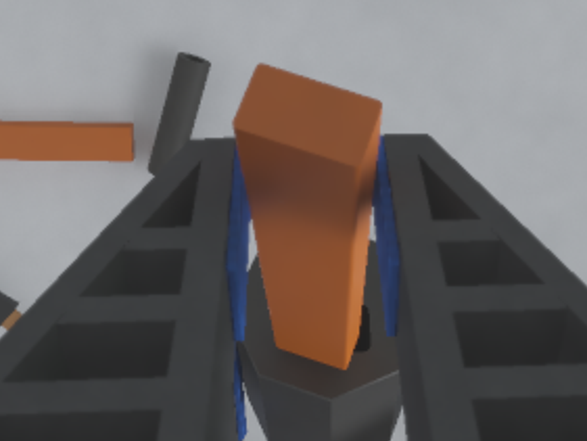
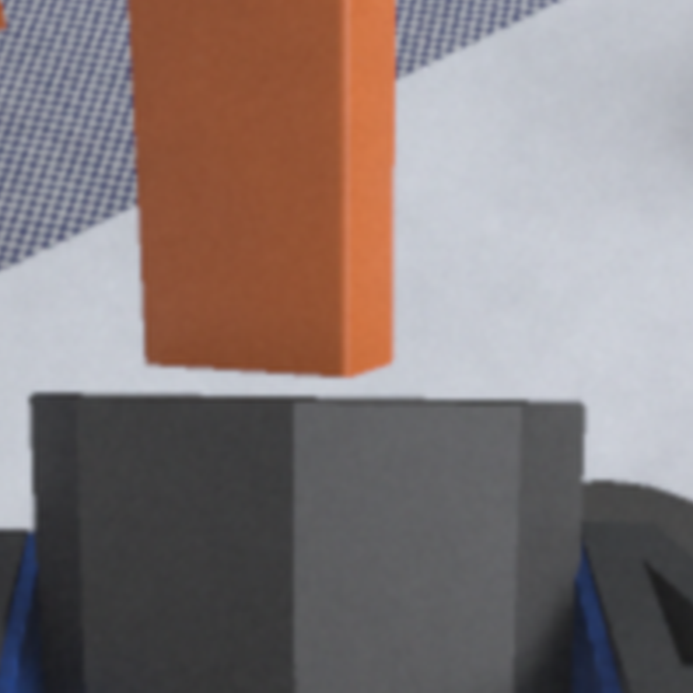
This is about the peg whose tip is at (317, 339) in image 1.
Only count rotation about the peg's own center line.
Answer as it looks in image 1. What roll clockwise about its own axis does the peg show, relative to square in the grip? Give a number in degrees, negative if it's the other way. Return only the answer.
21
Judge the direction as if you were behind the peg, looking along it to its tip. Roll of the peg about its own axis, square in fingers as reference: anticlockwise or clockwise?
Clockwise
